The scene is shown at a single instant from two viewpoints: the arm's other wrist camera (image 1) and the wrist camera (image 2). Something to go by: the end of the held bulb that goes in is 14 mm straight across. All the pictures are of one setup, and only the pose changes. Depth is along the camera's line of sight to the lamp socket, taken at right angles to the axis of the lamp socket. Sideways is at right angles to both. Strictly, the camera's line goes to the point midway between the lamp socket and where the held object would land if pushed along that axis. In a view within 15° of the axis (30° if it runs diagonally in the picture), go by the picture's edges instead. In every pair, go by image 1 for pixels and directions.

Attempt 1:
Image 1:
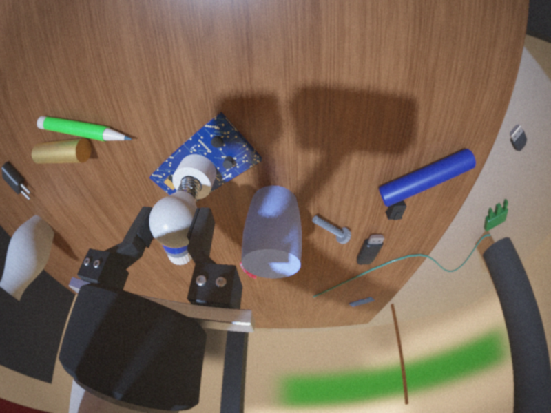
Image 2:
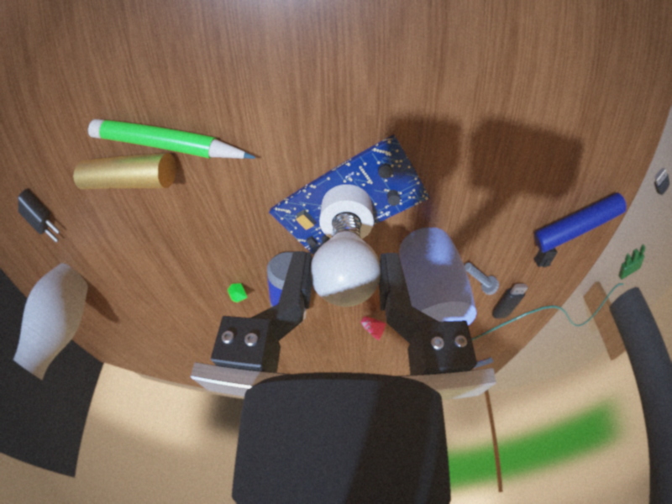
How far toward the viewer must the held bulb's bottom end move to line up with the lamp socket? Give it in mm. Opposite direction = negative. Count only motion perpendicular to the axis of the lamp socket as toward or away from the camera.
0.0
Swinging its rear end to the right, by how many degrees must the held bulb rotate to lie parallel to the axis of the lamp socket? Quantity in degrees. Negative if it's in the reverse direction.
0
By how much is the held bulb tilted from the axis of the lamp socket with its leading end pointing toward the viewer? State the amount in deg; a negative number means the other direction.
0
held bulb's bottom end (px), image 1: (191, 184)
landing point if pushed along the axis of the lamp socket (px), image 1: (191, 184)
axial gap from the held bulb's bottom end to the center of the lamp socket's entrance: 0.2 mm

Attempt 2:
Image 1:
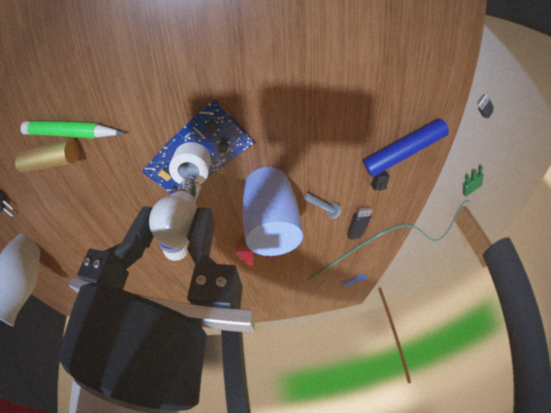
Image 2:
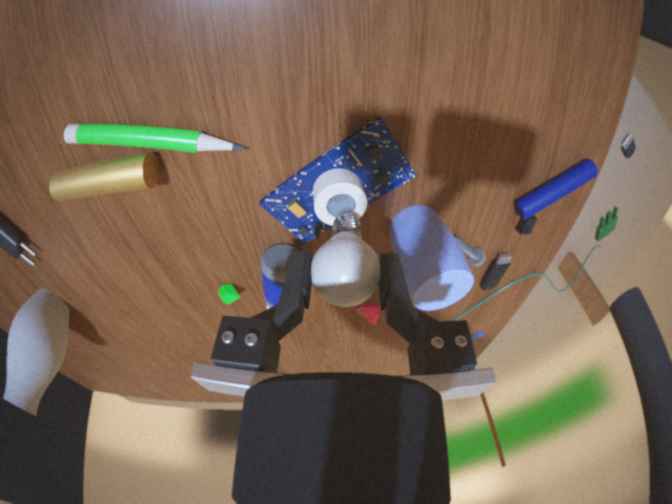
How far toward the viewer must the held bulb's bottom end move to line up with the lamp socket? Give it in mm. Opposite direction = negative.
4.2
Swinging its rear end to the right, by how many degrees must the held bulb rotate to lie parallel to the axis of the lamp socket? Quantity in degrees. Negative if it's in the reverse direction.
8
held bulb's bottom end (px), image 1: (191, 184)
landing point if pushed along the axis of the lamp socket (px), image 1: (193, 177)
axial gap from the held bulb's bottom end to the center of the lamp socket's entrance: 7.3 mm

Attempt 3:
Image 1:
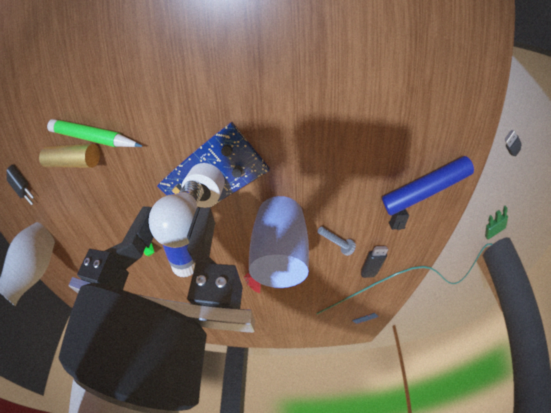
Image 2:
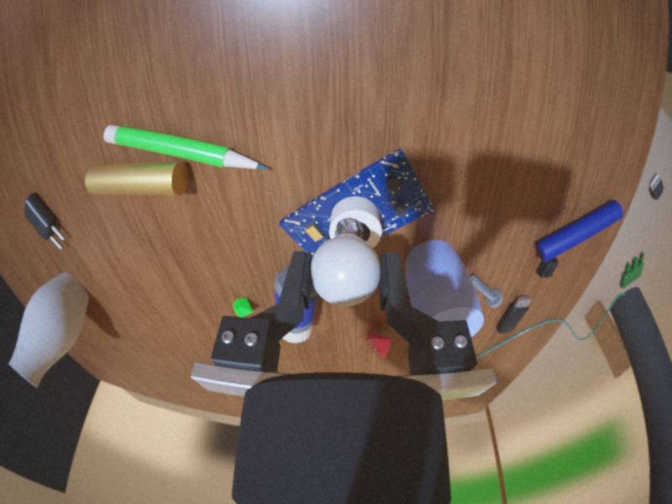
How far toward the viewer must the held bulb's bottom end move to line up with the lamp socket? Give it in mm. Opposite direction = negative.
-0.7
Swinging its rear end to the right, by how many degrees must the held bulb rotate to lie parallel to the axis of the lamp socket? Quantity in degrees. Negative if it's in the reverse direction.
2
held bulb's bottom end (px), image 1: (194, 188)
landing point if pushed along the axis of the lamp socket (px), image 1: (194, 188)
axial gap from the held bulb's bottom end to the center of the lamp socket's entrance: 0.4 mm

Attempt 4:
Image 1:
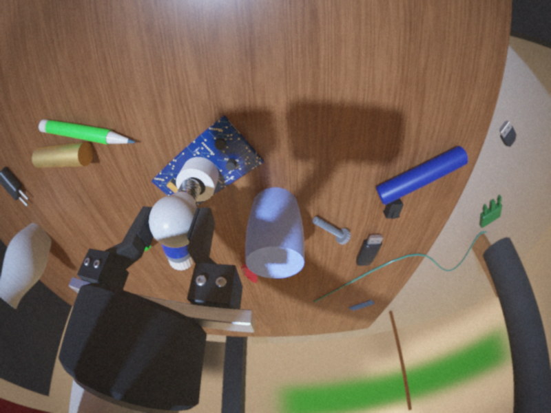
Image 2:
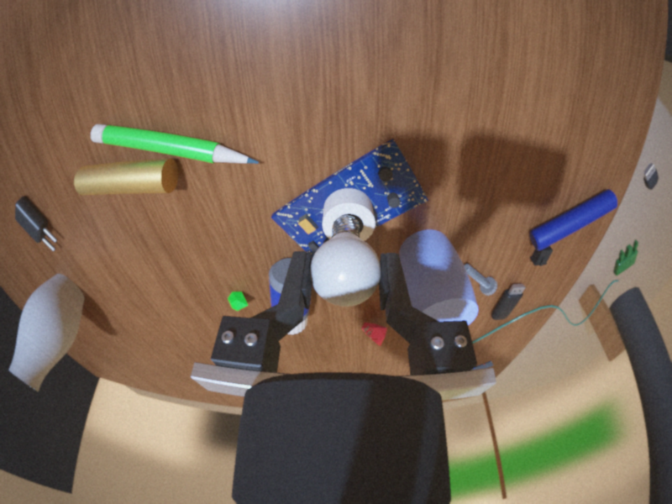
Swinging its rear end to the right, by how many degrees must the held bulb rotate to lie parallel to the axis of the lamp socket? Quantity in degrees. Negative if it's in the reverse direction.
1
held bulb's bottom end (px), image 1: (191, 186)
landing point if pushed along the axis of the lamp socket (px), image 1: (192, 185)
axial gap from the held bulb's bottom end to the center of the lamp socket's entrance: 1.8 mm

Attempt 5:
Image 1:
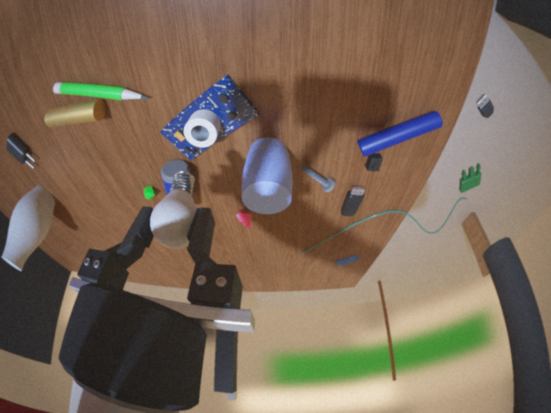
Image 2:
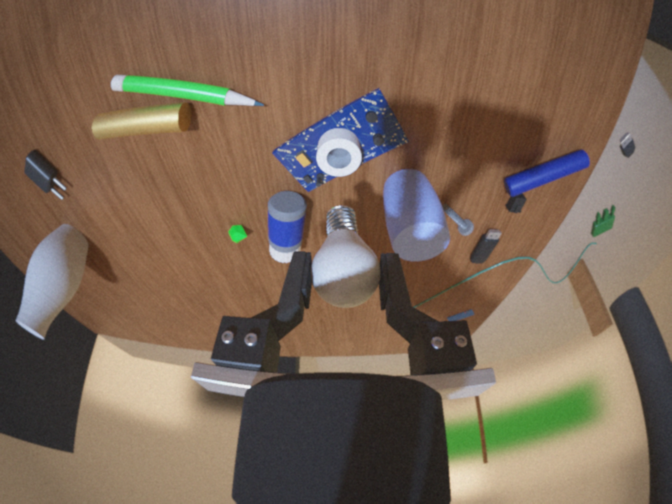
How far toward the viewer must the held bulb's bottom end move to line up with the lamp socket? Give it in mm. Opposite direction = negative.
2.0
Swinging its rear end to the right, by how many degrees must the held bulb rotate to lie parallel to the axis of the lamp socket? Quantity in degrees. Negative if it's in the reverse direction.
-7
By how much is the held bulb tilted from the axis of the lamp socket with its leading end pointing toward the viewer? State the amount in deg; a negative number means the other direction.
5
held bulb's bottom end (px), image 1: (184, 177)
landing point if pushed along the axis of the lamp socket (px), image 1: (201, 136)
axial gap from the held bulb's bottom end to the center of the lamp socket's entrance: 46.1 mm

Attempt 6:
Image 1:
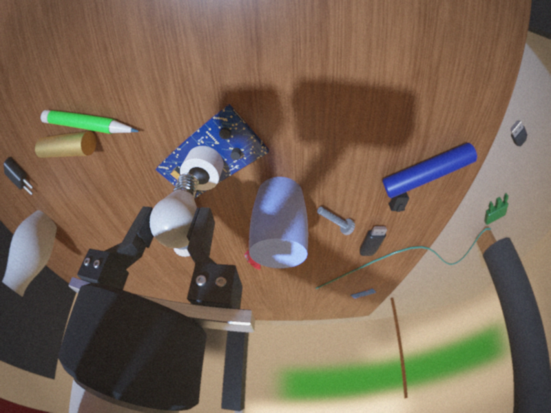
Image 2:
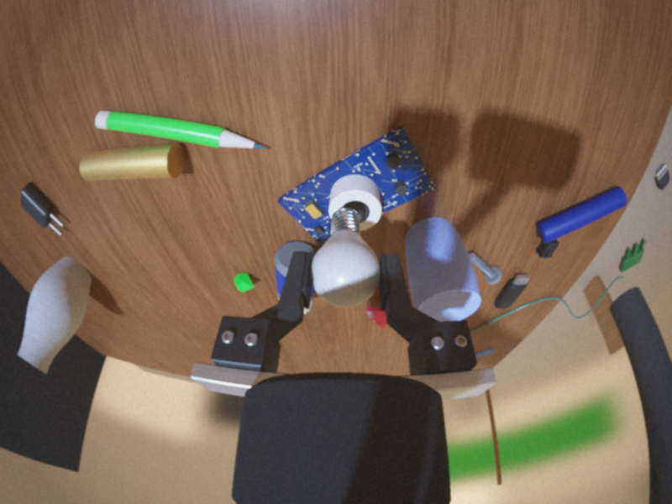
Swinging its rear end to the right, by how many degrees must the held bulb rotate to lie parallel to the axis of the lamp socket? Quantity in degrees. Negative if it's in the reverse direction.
-5
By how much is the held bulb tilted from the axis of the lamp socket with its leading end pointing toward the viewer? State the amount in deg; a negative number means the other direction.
5
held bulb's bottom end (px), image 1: (188, 180)
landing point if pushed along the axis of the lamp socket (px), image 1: (191, 174)
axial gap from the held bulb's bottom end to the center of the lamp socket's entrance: 6.1 mm
